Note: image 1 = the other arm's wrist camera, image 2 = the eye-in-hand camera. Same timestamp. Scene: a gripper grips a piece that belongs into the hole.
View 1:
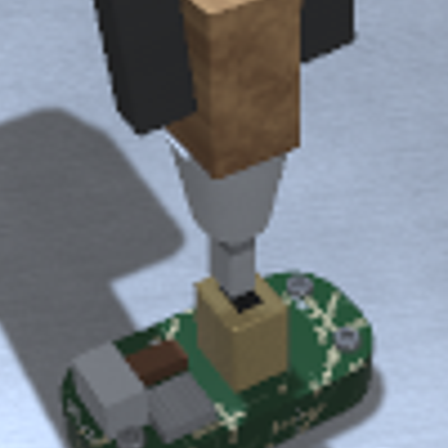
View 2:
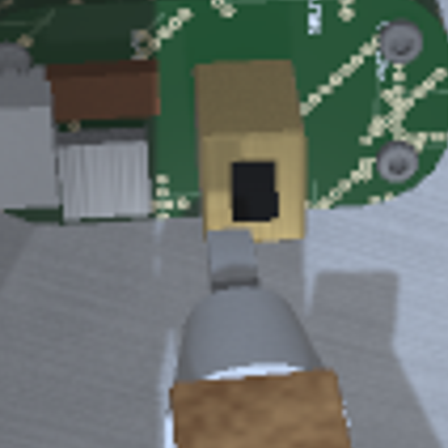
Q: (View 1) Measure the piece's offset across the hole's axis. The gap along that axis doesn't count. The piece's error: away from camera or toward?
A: Toward the camera.
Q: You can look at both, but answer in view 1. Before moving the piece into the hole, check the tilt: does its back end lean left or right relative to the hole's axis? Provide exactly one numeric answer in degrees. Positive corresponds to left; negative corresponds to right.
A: 0
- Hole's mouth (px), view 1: (240, 294)
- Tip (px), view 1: (232, 280)
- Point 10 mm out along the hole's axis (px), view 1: (238, 243)
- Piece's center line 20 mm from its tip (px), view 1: (229, 169)
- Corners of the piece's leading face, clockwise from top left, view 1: (208, 272), (232, 262), (256, 288), (231, 299)
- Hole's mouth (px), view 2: (254, 191)
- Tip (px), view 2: (230, 257)
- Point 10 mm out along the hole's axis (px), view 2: (263, 256)
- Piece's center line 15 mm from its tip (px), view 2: (244, 362)
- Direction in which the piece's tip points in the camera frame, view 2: [-0.17, -0.55, 0.82]
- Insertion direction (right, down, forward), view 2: [-0.16, -0.56, 0.81]
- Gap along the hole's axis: 6 mm
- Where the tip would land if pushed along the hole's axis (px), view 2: (225, 216)
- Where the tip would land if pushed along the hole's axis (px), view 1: (233, 311)
